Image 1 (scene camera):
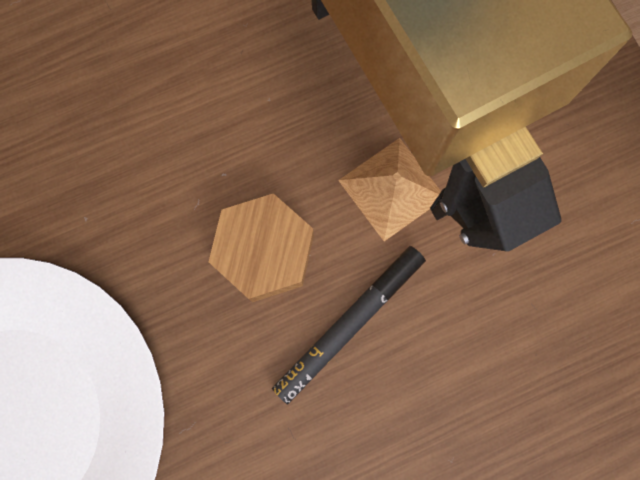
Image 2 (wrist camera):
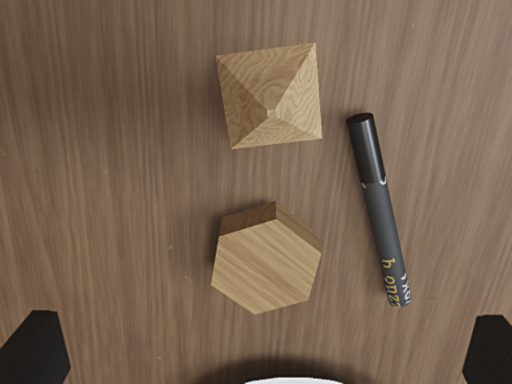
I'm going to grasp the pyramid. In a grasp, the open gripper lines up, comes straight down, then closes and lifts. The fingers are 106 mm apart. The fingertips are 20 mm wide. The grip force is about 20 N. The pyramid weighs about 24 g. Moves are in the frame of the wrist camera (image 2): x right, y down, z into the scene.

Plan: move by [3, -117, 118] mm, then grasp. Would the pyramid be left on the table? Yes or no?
Yes

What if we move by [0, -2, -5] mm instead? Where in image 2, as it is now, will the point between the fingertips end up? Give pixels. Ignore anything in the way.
[265, 338]

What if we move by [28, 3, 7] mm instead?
[366, 346]

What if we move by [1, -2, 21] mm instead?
[267, 313]

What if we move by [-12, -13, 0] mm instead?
[220, 293]

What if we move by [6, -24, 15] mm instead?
[284, 243]

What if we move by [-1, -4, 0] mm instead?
[260, 327]
